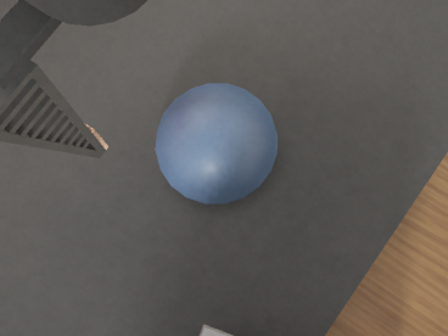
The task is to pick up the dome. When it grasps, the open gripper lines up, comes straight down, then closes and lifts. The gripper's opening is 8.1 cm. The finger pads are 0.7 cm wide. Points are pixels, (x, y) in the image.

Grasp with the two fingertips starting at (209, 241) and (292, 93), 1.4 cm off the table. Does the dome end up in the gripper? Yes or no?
No
